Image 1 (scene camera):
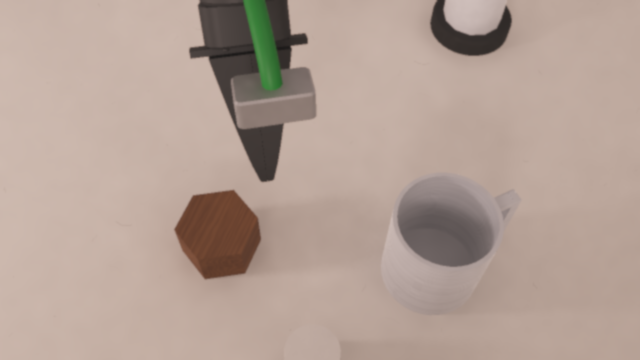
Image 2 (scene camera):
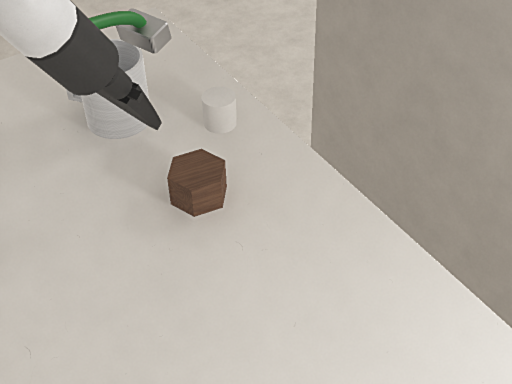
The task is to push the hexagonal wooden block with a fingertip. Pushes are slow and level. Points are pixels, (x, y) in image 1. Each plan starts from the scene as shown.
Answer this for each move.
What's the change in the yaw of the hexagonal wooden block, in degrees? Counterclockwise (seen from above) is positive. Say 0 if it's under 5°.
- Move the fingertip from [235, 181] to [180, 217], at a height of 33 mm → 23
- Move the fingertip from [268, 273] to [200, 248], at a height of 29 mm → -48
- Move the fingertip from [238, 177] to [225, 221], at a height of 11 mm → 0
